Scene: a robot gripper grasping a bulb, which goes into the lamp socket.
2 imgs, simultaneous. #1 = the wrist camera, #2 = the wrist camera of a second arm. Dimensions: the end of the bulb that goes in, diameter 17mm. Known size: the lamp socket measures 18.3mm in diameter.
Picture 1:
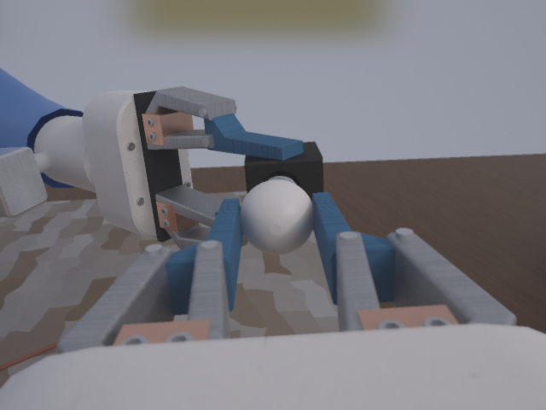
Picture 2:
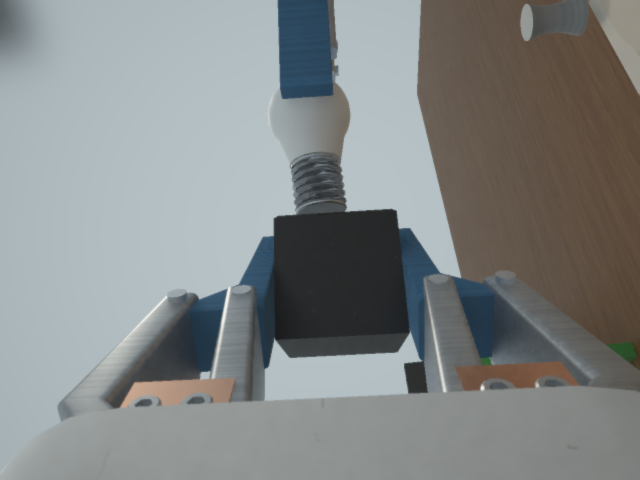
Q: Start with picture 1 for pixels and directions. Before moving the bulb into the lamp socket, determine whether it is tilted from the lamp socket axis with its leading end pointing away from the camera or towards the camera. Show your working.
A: Leading end at (280, 193)
30 mm back along its center line: (277, 213)
If it were straight, that would be at (282, 218)
The difference has a component of 5.4 px towards the camera
At about 2.44 px/mm, that's 5.4 / 2.44 = 2.2 mm
Its rear end leans asin(2.2 / 30) = 4° that way, so its leading end points away from the camera
Answer: away
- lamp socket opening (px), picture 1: (280, 189)
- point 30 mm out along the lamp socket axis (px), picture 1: (283, 212)
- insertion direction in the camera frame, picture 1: [-0.01, -0.33, 0.94]
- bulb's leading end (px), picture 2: (321, 212)
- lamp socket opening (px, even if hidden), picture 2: (323, 231)
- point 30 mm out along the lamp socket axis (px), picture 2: (319, 147)
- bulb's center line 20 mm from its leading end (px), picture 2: (314, 155)
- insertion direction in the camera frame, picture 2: [0.04, 0.93, -0.36]
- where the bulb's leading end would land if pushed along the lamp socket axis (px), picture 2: (322, 230)
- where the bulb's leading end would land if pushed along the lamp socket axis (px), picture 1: (279, 189)
